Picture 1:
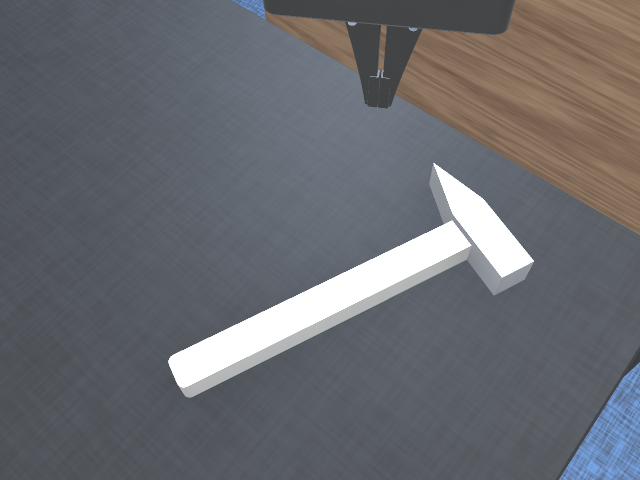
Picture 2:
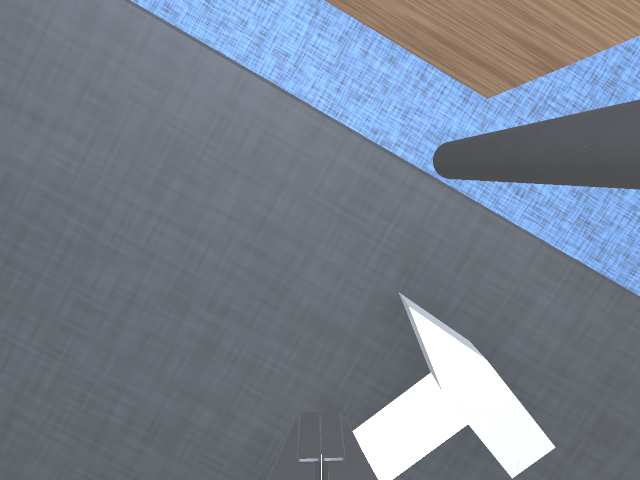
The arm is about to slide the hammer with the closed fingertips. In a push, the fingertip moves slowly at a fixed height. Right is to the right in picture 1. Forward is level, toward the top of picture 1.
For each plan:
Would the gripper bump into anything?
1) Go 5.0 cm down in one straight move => No
